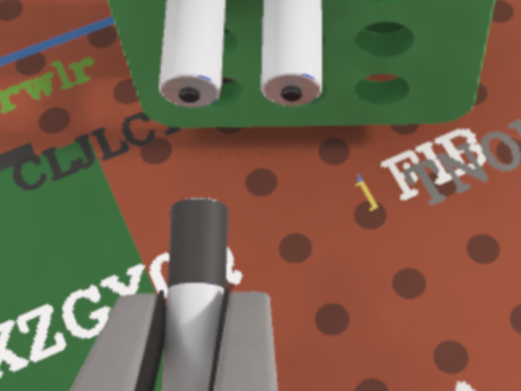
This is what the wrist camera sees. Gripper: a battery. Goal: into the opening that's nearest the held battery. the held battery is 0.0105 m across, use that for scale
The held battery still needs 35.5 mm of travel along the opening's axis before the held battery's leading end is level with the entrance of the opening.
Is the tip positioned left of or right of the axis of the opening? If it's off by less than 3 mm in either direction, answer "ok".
ok

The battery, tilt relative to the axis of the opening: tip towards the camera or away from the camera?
Towards

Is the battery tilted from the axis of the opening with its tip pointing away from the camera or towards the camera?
Towards

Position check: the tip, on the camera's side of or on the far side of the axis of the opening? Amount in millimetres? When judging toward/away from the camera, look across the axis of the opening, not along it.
Far side, 2.7 mm

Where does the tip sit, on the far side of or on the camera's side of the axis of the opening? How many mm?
Far side, 2.7 mm

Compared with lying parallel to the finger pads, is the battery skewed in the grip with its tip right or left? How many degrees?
0.0°

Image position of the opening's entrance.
(208, 42)

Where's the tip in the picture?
(200, 206)

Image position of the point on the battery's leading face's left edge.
(172, 206)

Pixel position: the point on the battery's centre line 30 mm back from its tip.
(193, 369)

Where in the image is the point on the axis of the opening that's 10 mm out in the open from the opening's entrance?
(205, 84)

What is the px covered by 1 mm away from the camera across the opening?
3.0

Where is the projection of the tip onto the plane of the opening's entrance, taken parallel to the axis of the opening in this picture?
(209, 50)
